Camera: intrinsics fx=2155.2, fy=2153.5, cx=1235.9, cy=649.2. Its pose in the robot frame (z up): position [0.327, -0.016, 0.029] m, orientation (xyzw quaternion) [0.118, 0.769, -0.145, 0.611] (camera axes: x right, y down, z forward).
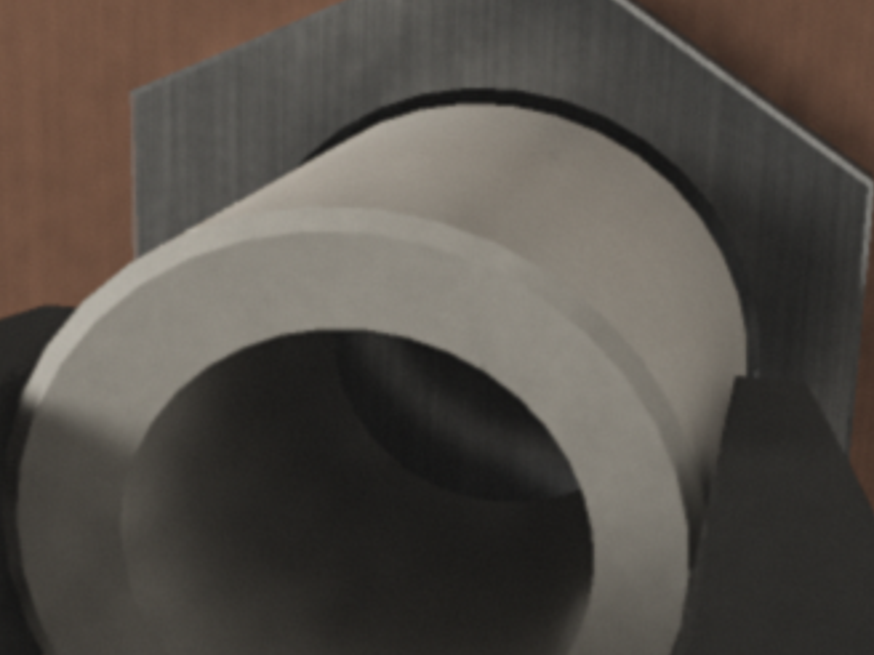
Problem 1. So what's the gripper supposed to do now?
It's lined up and straight, so slide it straight in.
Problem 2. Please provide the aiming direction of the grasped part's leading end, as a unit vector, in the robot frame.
[0.76, -0.66, 0.00]
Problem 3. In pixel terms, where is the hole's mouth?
(506, 341)
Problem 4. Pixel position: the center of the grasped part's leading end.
(501, 349)
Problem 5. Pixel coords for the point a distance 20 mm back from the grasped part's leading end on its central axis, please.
(453, 418)
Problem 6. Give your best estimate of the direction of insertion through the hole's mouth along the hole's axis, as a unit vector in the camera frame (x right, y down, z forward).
[-0.17, -0.34, 0.92]
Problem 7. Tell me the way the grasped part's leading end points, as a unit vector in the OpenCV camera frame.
[-0.17, -0.34, 0.93]
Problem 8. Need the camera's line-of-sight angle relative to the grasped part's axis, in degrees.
15
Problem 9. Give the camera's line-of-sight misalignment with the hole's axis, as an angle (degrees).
15
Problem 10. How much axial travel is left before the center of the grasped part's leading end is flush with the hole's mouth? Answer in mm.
Hard to tell when looking along the axis: about 0 to 13 mm. A side view would help.
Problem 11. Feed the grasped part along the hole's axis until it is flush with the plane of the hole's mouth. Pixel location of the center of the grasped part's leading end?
(506, 342)
